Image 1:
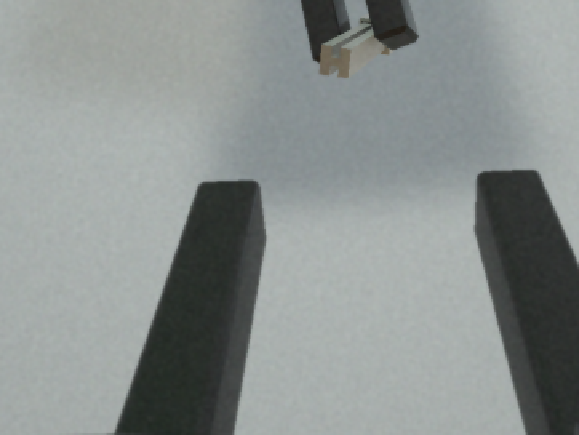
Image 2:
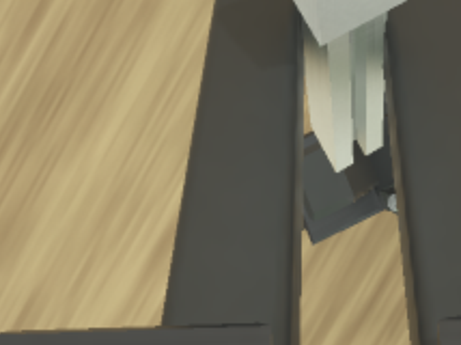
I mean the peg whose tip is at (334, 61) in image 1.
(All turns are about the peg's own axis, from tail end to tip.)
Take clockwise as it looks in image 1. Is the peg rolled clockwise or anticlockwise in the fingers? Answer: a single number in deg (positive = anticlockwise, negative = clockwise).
-28
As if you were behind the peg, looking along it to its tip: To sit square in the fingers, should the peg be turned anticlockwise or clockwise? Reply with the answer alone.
Clockwise
